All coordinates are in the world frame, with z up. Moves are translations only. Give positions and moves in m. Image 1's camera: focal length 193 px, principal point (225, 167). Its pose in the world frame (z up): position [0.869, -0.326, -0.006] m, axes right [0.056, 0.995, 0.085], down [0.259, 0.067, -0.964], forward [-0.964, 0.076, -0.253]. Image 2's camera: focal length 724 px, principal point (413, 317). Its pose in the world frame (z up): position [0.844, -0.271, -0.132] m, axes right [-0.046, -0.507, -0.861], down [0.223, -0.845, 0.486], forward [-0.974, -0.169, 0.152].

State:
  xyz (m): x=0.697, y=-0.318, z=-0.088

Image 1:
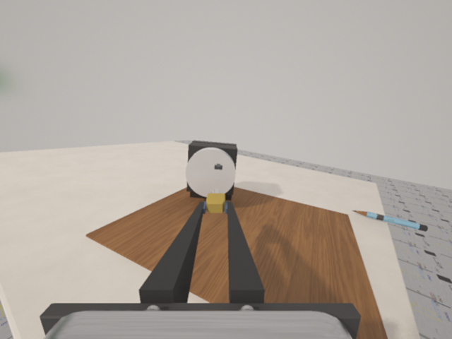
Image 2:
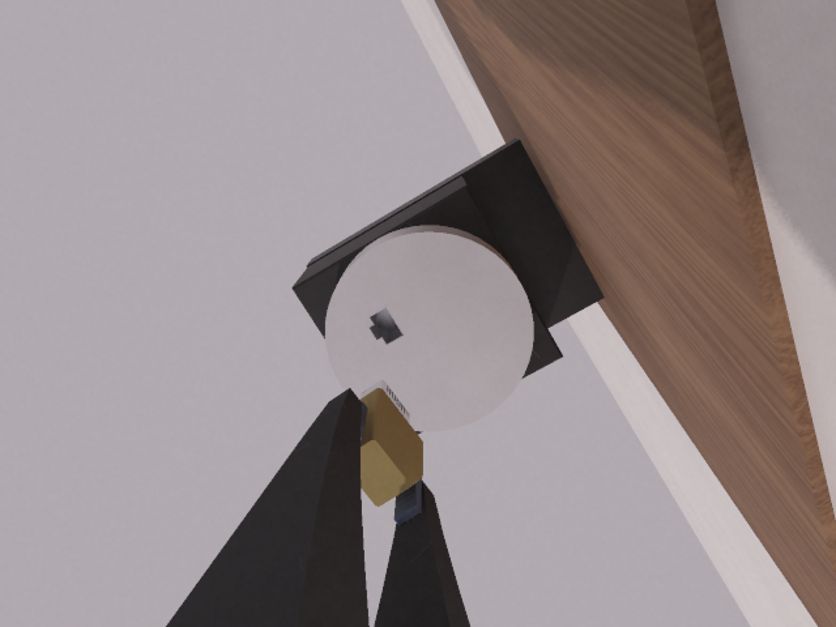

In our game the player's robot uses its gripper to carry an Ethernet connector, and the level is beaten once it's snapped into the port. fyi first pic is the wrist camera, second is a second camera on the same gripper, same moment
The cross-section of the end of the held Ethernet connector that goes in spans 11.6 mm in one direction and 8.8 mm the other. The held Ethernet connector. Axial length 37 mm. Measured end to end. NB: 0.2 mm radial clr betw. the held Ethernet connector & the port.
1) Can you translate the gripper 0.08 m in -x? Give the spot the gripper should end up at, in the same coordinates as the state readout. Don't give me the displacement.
x=0.617, y=-0.318, z=-0.088

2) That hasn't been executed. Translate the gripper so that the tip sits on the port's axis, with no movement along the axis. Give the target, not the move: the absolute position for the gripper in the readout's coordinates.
x=0.697, y=-0.320, z=-0.082
